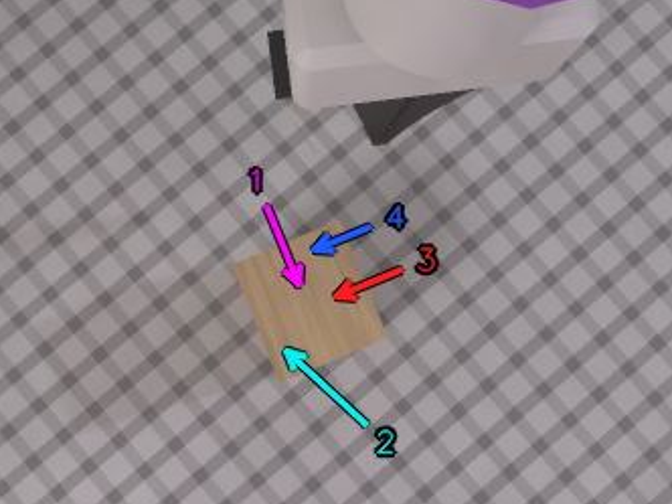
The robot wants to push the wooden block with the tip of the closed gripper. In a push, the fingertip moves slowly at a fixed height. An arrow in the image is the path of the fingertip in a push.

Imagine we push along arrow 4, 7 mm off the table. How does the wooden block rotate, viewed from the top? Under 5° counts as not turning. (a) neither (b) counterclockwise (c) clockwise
b
